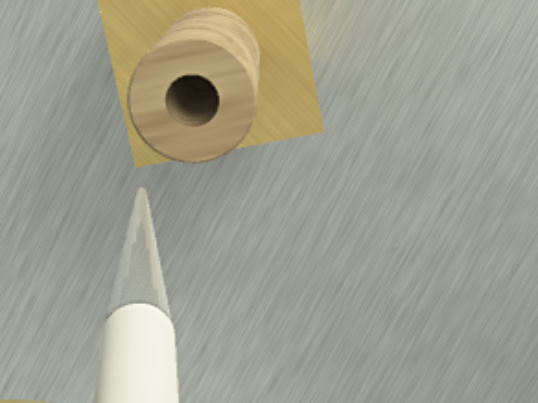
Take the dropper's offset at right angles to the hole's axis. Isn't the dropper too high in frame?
No

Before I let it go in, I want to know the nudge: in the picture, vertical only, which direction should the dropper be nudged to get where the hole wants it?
Up

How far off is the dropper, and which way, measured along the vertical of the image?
9 mm toward the bottom

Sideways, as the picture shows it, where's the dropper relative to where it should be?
Too far left

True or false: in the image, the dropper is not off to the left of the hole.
False

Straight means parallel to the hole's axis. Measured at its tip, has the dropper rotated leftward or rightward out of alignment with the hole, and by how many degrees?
Leftward, 6°

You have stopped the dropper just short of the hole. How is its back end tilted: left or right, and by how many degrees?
Right, 6°

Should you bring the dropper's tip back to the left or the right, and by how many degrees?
The right, 6°
